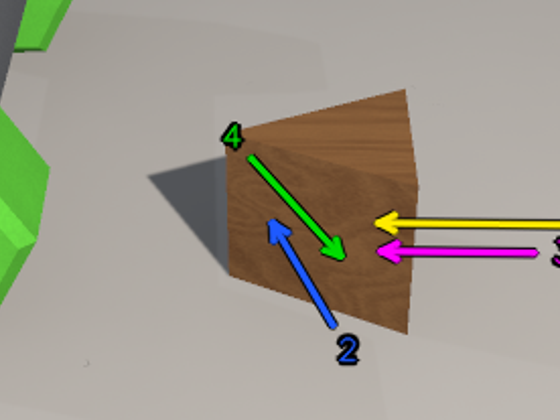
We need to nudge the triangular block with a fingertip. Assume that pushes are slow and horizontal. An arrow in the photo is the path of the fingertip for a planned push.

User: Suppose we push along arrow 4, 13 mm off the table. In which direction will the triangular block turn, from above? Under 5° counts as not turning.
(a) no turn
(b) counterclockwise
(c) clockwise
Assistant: b
